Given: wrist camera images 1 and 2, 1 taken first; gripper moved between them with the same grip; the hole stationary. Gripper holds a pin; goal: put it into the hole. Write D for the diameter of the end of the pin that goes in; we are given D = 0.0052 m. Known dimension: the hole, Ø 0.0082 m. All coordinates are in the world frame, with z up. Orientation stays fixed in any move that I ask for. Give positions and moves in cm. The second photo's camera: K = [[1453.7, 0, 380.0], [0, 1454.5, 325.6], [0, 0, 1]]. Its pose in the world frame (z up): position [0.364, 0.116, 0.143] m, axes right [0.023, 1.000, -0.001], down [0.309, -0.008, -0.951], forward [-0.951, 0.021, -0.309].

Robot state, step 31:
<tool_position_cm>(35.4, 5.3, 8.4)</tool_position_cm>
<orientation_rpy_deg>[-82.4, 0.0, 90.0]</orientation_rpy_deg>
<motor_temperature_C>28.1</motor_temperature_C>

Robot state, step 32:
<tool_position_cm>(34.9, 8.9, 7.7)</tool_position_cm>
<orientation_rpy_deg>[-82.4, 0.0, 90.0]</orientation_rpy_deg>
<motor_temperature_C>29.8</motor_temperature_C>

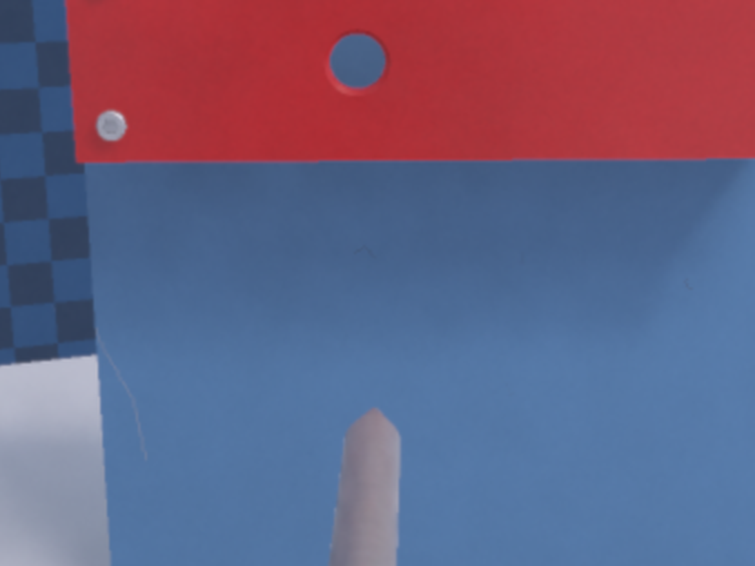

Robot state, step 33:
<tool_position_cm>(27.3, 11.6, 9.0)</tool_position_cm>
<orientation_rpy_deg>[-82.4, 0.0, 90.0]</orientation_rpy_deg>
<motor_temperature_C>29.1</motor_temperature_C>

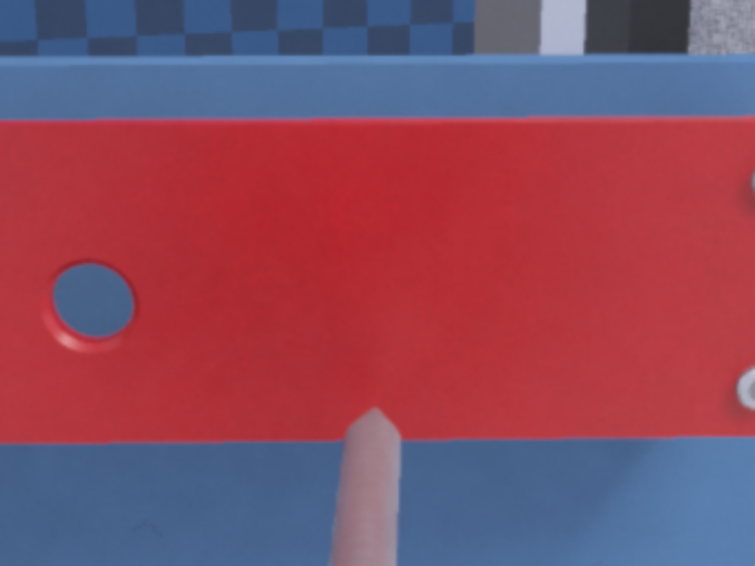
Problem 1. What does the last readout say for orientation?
[-82.4, 0.0, 90.0]
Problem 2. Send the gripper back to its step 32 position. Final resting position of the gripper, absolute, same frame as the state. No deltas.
(34.9, 8.9, 7.7)
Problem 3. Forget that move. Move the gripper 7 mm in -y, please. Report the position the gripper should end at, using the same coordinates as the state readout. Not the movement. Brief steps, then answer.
Now at (27.3, 11.6, 9.0)
Move by (0.0, -0.7, 0.0)
x: 27.3 + 0.0 = 27.3
y: 11.6 - 0.7 = 10.9
z: 9.0 + 0.0 = 9.0
Final answer: (27.3, 10.9, 9.0)
